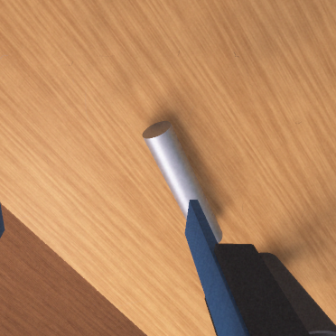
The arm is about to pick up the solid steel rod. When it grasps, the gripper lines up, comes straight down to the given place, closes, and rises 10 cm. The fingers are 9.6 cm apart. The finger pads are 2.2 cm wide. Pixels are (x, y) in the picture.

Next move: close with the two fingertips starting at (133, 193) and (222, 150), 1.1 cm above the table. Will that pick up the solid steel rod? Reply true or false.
true
